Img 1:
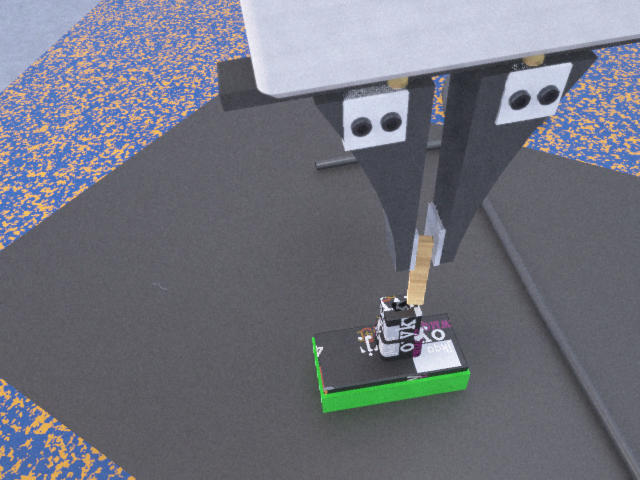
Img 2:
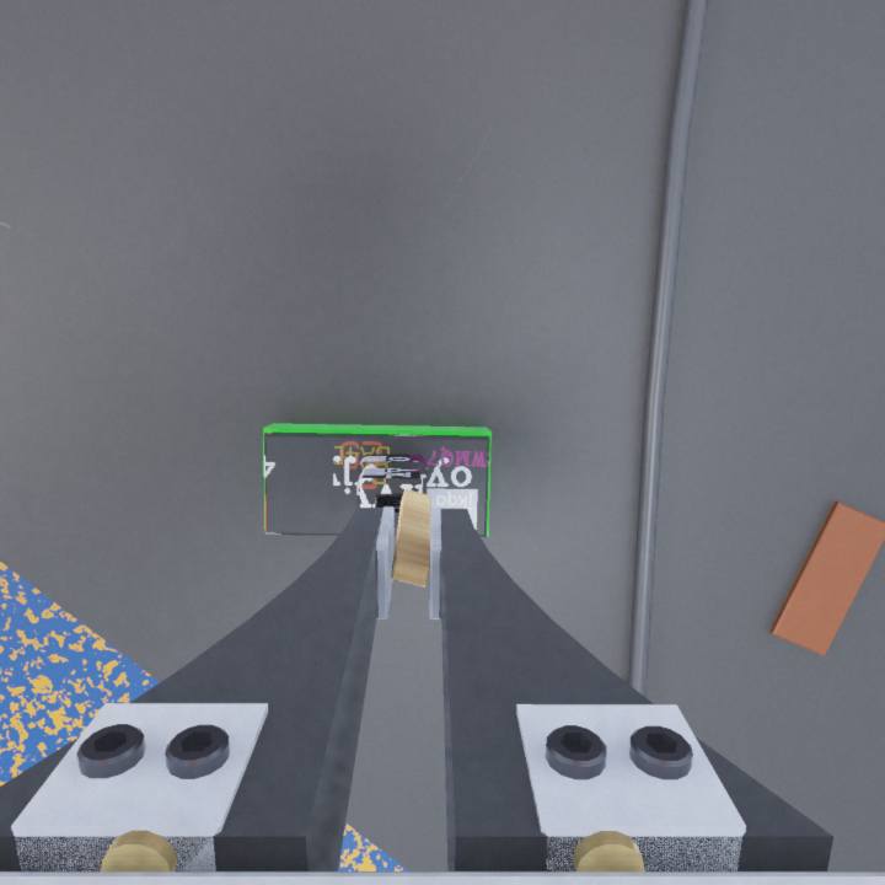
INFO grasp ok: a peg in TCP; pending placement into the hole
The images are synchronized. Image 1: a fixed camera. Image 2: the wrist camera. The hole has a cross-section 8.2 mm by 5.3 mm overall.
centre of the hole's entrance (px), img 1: [401, 305]
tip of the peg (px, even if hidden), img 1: [414, 301]
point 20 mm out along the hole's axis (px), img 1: [403, 276]
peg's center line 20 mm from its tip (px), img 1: [418, 276]
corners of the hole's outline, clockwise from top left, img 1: [390, 302], [408, 299], [411, 309], [393, 312]
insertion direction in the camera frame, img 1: [0.06, 0.70, 0.71]
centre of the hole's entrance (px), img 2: [390, 503]
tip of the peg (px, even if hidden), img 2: [415, 499]
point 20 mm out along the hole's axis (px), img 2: [388, 521]
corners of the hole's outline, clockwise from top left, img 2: [375, 493], [406, 493], [406, 513], [375, 512]
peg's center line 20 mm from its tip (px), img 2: [413, 526]
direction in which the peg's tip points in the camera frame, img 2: [-0.01, -0.25, 0.97]
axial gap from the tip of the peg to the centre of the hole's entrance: 0.4 mm
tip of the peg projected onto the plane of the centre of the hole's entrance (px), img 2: [415, 498]
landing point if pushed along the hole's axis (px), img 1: [414, 301]
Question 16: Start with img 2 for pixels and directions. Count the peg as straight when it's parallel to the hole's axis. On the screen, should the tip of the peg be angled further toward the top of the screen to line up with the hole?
No
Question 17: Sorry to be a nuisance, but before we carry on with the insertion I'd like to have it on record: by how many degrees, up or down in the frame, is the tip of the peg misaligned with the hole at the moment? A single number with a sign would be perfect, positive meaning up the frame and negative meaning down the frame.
+7°
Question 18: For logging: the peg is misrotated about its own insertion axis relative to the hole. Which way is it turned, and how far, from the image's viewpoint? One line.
clockwise 15 degrees
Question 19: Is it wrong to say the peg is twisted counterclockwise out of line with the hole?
Yes
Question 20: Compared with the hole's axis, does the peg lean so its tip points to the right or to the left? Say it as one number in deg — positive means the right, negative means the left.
2
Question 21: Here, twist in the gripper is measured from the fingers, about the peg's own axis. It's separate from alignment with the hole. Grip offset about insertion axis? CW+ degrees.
+15°
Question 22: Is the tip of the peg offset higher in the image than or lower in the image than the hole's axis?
higher
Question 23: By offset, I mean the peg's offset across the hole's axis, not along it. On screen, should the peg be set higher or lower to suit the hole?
lower
